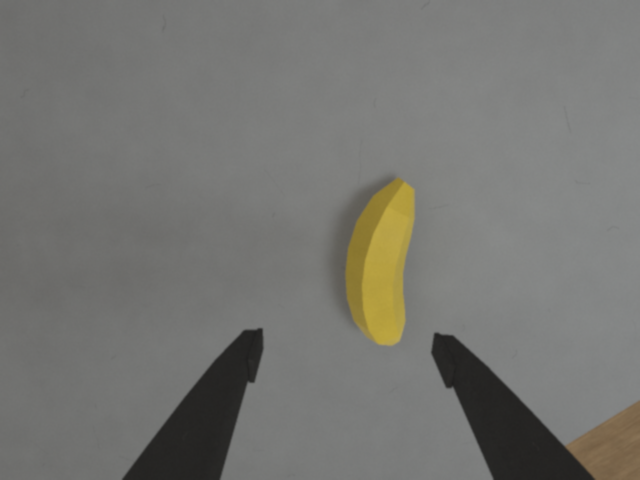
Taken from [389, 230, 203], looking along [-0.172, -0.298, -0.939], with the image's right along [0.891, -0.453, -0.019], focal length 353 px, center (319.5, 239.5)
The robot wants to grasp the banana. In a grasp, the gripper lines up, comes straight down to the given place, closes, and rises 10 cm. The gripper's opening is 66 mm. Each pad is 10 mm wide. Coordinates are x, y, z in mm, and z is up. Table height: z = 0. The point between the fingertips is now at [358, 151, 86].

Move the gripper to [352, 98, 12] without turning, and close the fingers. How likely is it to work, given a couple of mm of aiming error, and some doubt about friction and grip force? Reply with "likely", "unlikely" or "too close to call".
too close to call

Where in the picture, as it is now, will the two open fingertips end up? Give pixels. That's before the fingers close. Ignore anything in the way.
[315, 333] and [419, 336]

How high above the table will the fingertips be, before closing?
12 mm

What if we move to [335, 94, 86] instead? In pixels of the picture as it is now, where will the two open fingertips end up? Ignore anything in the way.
[280, 451] and [427, 456]
